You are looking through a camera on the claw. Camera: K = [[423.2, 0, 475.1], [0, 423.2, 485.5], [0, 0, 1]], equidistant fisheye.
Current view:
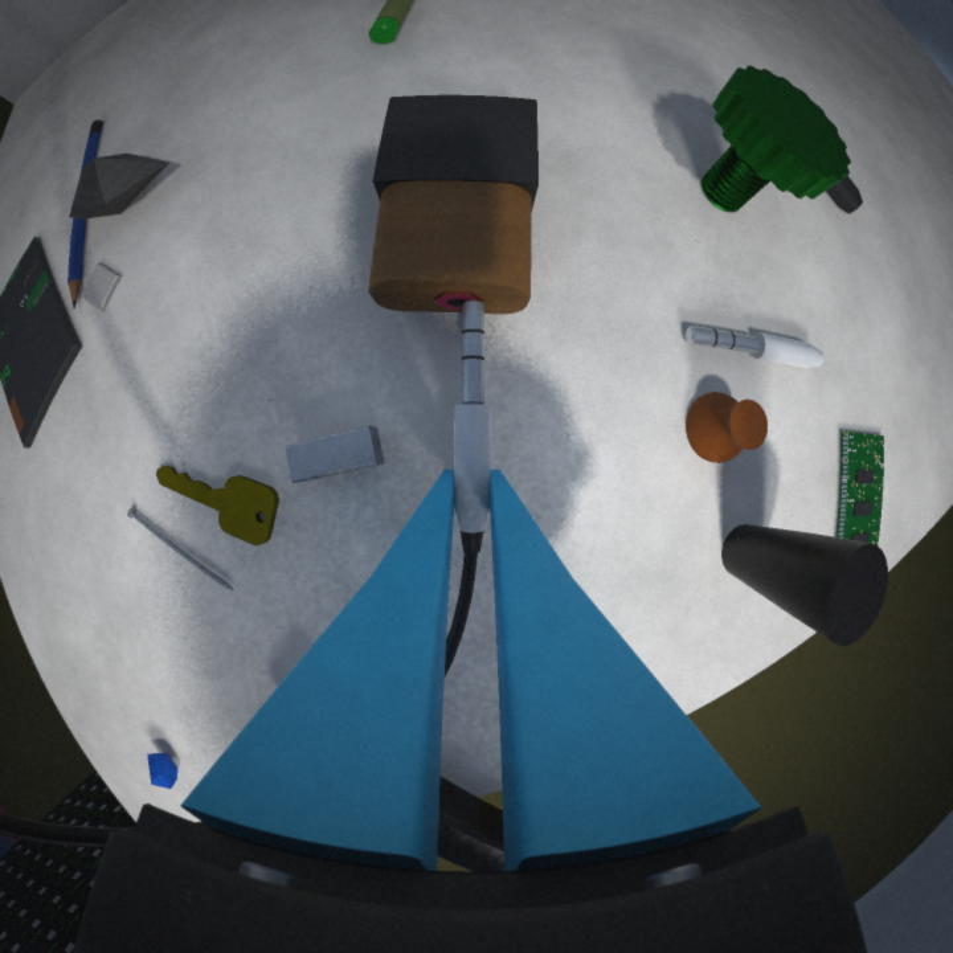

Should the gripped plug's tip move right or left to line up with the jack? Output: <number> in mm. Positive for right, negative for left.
-4
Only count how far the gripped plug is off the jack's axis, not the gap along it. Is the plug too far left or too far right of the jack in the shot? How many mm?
Right, 4 mm
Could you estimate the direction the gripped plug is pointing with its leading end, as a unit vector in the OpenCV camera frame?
[0.01, -1.00, -0.08]
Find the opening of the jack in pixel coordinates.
(458, 302)
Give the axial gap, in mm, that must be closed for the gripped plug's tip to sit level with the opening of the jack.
0 mm
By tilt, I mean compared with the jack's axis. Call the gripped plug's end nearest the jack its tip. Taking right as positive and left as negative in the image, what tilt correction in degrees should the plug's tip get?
2°
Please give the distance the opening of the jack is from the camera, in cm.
12.4 cm
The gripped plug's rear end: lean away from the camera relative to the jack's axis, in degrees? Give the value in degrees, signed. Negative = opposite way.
0
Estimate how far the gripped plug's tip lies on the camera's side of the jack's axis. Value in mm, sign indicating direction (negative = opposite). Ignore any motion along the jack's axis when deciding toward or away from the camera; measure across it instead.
2
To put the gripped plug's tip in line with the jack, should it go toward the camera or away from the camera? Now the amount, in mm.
Away, 2 mm
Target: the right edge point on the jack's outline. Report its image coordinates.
(470, 303)
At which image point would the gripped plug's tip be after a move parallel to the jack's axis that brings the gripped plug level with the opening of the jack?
(473, 301)
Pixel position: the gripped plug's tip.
(473, 301)
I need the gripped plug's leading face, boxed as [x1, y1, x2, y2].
[465, 299, 481, 304]
